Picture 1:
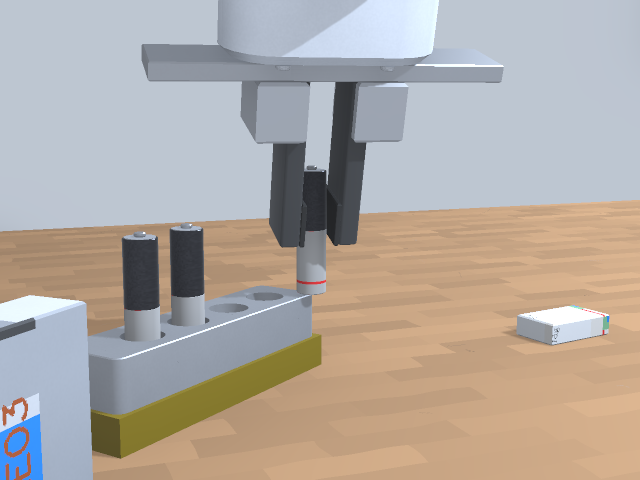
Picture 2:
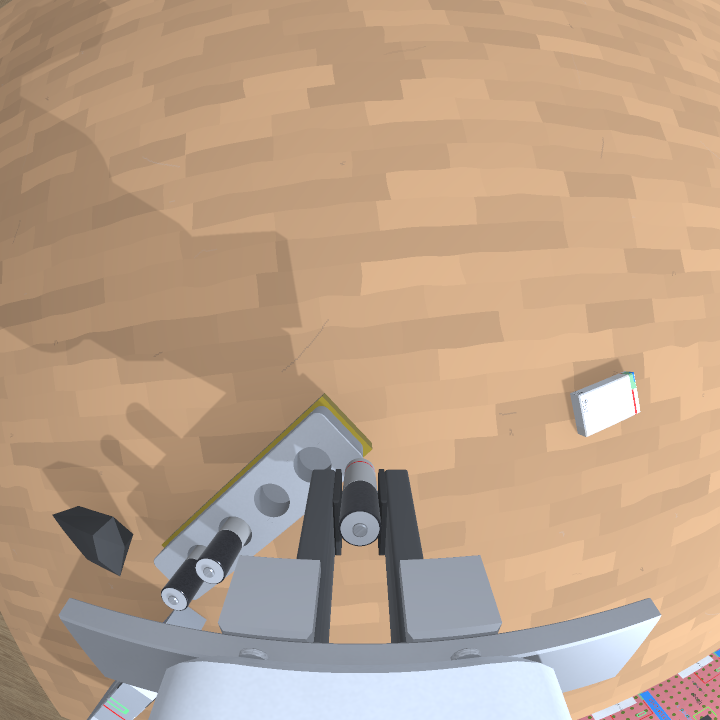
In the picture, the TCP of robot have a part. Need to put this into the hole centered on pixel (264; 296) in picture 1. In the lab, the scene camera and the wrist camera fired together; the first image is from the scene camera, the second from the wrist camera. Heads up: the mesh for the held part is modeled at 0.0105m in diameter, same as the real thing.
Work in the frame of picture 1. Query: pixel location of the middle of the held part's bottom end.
(311, 291)
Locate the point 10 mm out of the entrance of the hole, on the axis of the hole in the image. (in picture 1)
(264, 268)
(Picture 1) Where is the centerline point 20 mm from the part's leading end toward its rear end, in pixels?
(311, 237)
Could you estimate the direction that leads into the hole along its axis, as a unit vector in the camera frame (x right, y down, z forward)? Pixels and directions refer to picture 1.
[0.00, 0.99, 0.16]
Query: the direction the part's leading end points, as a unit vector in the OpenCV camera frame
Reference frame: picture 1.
[0.00, 0.98, 0.17]
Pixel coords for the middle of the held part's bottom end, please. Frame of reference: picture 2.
(360, 471)
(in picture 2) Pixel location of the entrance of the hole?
(312, 465)
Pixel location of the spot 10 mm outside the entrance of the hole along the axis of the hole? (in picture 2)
(308, 474)
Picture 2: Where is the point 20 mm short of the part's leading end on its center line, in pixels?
(360, 493)
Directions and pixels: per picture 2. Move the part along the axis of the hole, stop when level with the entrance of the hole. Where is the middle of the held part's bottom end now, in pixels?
(359, 470)
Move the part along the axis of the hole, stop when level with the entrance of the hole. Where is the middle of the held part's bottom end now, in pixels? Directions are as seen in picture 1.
(311, 295)
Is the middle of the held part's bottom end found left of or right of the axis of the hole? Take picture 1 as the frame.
right
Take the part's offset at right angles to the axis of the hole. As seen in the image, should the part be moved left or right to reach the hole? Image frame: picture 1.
Left
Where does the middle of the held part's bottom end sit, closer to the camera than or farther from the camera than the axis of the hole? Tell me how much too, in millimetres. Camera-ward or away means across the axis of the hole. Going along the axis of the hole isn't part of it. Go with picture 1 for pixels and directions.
2 mm farther
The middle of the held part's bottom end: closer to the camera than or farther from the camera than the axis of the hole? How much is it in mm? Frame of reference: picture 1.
2 mm farther
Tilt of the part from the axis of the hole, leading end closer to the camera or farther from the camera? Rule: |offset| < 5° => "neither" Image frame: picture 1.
neither
